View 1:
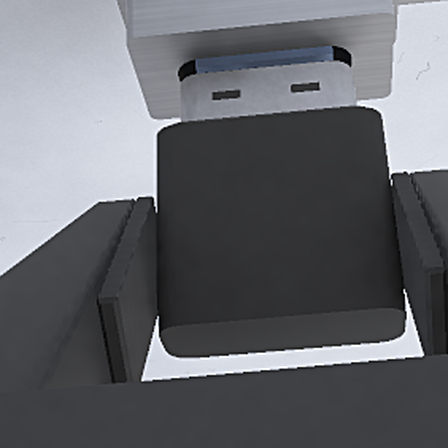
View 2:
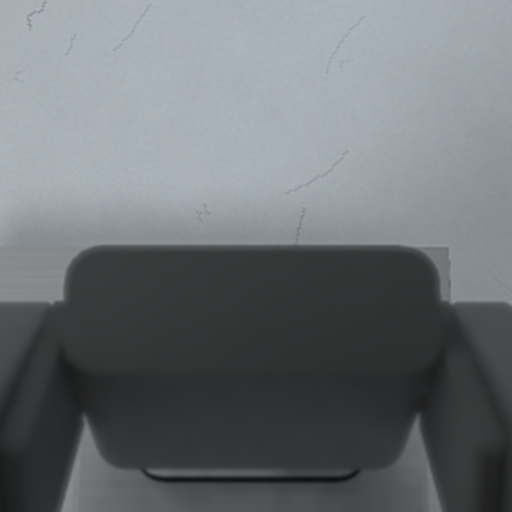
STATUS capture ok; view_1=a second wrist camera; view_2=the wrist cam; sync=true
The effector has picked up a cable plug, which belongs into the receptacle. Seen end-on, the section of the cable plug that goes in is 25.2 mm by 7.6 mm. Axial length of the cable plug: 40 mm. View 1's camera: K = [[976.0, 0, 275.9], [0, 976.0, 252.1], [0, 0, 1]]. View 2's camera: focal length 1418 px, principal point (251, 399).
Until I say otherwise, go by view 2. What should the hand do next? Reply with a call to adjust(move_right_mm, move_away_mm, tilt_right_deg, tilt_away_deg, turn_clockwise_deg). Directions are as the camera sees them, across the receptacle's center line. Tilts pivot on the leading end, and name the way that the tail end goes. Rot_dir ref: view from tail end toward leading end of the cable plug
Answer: adjust(0.1, 0.0, 0, 0, 0)
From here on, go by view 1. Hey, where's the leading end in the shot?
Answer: (266, 82)
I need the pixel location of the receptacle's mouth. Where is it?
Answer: (265, 69)
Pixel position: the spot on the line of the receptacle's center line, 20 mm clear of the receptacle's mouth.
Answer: (273, 186)
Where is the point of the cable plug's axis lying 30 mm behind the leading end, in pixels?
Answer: (278, 266)
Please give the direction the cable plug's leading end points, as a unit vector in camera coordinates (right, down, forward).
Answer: [-0.06, -0.89, 0.46]
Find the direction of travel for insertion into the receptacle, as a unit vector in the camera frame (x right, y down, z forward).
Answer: [-0.06, -0.89, 0.46]
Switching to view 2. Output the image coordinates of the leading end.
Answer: (250, 442)
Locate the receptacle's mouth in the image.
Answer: (250, 448)
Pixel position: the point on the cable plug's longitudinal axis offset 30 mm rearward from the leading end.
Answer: (251, 348)
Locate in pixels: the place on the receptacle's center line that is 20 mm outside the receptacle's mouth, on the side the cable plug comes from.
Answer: (251, 391)
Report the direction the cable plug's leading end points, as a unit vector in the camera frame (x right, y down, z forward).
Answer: [0.00, 0.31, 0.95]
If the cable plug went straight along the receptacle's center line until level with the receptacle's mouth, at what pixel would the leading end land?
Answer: (250, 448)
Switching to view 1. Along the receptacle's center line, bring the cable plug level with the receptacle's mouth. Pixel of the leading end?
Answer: (265, 69)
